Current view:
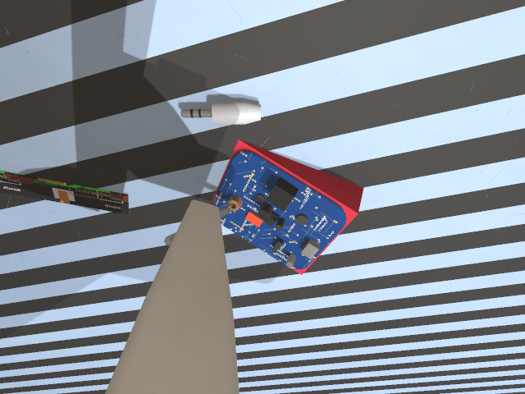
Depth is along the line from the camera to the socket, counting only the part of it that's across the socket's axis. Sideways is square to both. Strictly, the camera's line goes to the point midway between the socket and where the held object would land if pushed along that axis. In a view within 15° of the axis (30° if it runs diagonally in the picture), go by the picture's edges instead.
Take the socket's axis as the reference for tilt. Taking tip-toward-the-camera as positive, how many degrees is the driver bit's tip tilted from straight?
-11 degrees

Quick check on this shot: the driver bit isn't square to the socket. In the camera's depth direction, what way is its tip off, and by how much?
Away from the camera, 11°

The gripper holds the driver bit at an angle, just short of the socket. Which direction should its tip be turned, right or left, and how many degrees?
Left, 12 degrees

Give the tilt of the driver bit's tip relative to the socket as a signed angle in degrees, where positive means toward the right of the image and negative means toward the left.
+12°

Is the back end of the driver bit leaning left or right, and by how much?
Left, 12°
